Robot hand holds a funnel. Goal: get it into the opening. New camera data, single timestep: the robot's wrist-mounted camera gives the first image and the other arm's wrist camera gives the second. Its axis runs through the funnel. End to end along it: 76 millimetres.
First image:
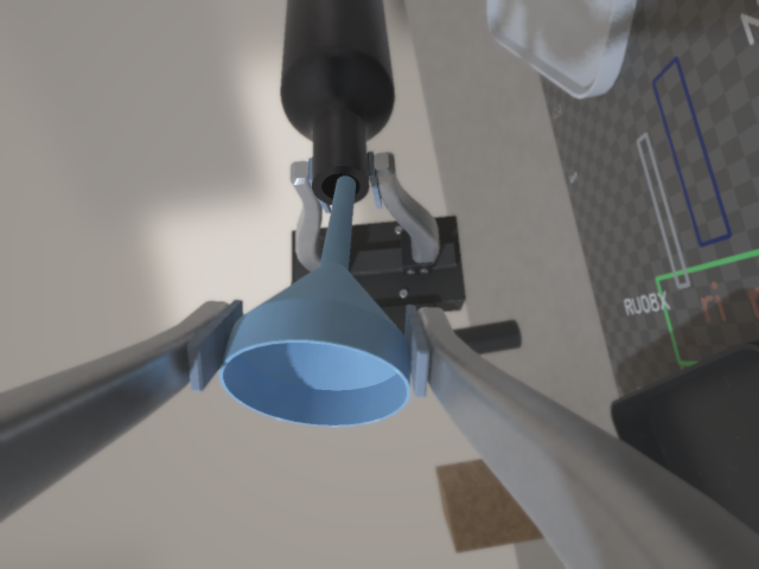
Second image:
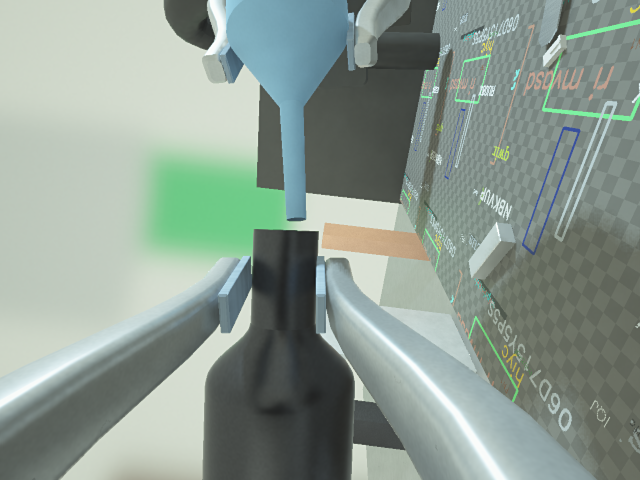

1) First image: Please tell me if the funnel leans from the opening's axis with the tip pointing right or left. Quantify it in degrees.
7° right

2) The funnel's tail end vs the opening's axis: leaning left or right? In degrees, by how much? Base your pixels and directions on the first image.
7° left

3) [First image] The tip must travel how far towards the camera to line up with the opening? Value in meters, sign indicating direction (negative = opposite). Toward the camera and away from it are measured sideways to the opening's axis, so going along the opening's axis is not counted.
-0.005

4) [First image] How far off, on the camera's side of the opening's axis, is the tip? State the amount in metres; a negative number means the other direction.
0.005

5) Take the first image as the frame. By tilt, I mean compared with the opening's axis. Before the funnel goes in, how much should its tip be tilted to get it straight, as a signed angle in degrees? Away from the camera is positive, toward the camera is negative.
-9°

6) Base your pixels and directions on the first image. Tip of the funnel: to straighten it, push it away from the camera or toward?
Toward

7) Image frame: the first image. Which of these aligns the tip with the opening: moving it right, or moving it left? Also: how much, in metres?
0.002 m left

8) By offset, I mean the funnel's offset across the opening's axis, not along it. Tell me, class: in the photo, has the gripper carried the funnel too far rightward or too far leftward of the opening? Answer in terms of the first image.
It has carried it too far rightward.
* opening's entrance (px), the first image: (340, 187)
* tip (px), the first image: (346, 183)
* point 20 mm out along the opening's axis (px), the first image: (342, 232)
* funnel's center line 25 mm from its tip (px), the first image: (338, 235)
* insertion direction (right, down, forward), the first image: [-0.07, -0.87, 0.50]
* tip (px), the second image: (296, 219)
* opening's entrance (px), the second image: (286, 230)
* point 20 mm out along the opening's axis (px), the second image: (288, 166)
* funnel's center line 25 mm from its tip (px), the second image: (293, 147)
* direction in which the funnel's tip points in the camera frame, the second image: [0.05, 0.99, -0.15]
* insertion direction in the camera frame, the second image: [-0.04, 1.00, 0.03]
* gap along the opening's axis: 0.004 m
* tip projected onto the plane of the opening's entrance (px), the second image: (296, 230)
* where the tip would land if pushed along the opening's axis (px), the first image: (346, 176)
